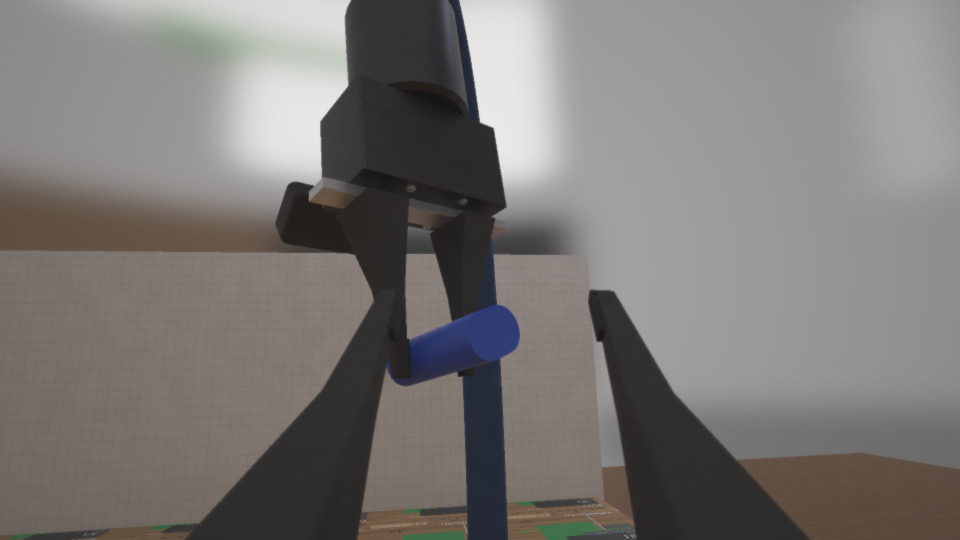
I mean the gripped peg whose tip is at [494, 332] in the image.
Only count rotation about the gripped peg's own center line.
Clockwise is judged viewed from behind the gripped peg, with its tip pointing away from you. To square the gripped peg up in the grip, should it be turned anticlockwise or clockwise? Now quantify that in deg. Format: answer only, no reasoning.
Anticlockwise, 20°
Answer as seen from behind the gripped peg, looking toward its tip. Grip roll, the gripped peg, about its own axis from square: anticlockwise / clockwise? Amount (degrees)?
Clockwise, 20°
